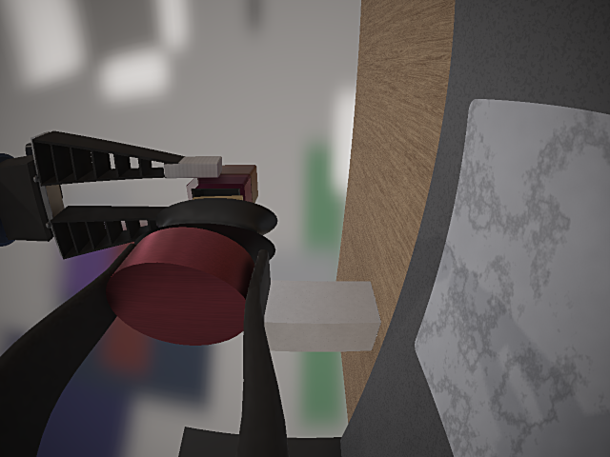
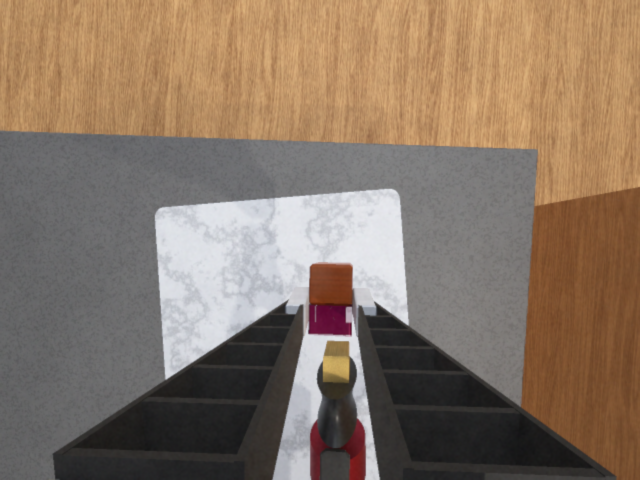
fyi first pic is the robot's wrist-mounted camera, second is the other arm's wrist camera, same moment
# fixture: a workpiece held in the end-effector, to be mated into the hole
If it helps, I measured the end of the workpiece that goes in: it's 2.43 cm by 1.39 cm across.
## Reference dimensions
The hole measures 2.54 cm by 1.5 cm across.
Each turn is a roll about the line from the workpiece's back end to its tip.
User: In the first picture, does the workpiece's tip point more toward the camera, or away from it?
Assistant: Away
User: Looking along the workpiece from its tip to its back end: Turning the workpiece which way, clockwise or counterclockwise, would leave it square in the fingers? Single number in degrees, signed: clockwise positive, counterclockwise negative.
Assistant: 0
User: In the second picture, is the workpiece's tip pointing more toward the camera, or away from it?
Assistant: Toward
